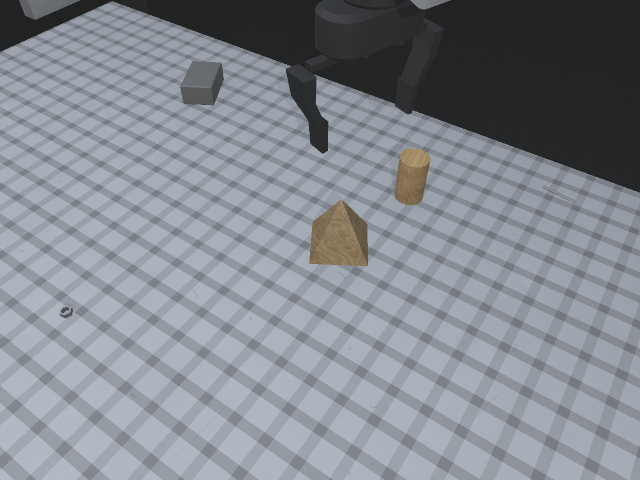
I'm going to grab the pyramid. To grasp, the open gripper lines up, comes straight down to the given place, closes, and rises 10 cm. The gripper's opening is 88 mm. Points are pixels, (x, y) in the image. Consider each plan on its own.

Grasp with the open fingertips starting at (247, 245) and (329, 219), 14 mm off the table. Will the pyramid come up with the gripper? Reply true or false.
false

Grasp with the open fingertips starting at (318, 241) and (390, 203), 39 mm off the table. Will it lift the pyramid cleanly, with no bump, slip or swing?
No.
